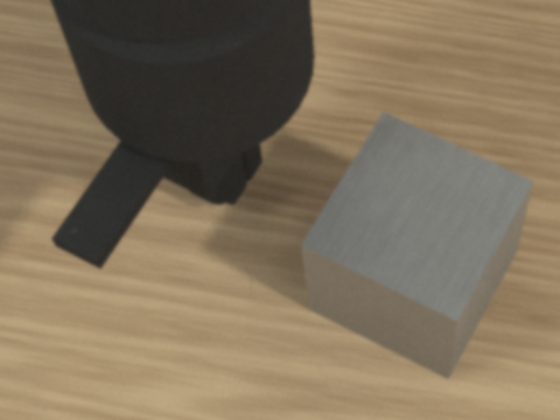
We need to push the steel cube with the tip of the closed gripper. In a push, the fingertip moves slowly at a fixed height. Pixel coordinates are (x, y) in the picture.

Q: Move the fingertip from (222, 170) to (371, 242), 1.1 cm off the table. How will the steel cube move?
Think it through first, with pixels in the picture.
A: In the picture, it goes mostly right.
The center of mass is at (416, 248). Projected to the push's height, it's at (415, 266).
The push's line passes through the center of mass.
Pushing right, through the center of mass, slides it with almost no turn.
Answer: It slides along with almost no turn.
